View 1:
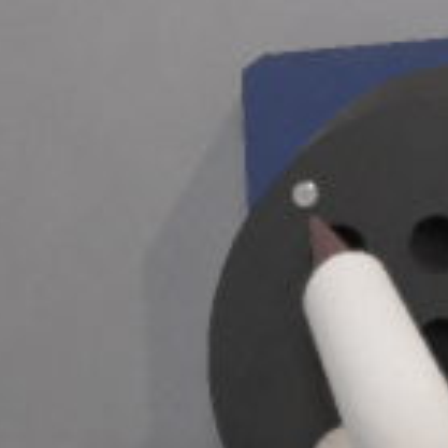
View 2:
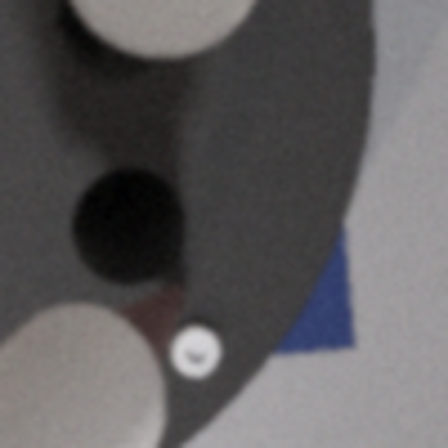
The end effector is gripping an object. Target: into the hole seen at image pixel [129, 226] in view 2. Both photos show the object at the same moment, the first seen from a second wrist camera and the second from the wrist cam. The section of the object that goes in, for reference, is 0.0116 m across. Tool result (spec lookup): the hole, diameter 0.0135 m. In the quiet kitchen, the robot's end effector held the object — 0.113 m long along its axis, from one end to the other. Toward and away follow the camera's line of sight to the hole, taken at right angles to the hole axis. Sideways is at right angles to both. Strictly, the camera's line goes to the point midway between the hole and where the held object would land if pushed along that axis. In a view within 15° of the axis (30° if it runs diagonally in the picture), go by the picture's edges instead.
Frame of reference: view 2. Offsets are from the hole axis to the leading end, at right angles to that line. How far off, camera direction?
9 mm too far from the camera.

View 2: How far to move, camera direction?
9 mm toward the camera.

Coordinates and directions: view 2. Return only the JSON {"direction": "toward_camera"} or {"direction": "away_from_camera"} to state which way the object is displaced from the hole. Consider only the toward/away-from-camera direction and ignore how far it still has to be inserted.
{"direction": "away_from_camera"}

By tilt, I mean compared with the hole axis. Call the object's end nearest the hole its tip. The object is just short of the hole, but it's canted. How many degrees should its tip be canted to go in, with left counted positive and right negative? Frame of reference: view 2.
+17.7°

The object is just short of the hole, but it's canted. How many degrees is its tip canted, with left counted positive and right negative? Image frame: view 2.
-17.7°

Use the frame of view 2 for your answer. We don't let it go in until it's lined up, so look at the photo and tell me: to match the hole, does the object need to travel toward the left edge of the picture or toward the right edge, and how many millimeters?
Toward the left edge, 3 mm

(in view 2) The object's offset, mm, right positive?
3 mm

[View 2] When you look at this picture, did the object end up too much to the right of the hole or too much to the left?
right

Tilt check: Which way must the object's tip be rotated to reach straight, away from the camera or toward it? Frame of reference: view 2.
The tip must be rotated 11.4° toward the camera.
